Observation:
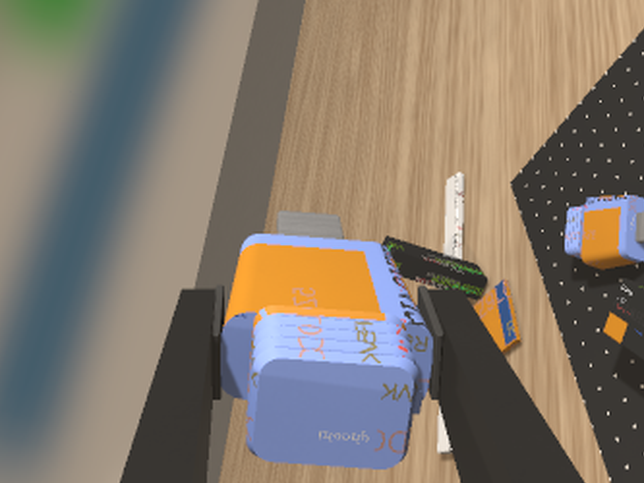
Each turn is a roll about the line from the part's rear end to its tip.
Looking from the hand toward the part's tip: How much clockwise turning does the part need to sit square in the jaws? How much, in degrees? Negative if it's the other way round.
-5
